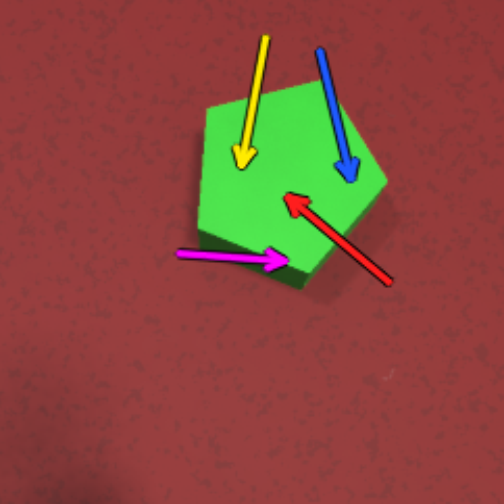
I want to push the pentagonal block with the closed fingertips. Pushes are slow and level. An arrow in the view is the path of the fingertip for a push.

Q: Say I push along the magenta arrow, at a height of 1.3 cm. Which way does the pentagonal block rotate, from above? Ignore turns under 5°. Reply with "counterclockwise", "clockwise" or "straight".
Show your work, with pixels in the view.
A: The push goes from [179, 253] to [284, 261].
In the view, it goes mostly right.
The center of mass is at [282, 187].
The push's line passes below the center of mass.
Pushing right, below the center of mass, turns it counterclockwise.
Answer: counterclockwise
